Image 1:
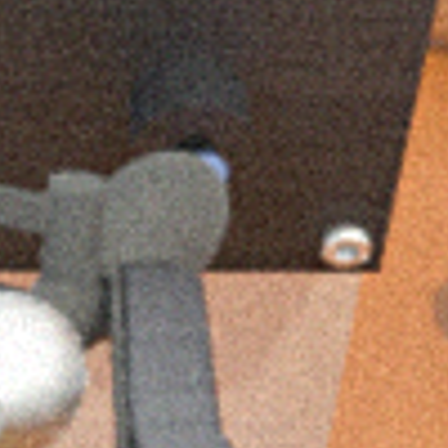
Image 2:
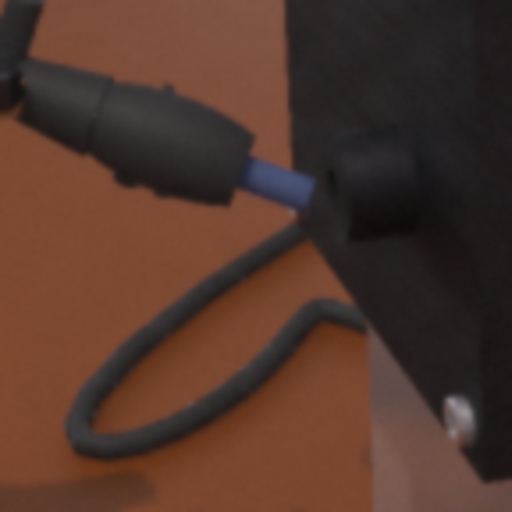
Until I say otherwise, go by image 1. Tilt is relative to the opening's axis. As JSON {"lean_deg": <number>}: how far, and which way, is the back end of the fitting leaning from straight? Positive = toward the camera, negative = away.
{"lean_deg": 26}
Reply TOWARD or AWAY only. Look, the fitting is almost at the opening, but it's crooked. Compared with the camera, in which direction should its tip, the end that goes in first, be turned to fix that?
TOWARD
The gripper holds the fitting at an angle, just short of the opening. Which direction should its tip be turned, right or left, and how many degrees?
Left, 19 degrees
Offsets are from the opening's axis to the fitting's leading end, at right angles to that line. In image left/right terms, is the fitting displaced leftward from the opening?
No
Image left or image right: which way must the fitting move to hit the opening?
Image left
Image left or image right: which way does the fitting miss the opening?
Image right
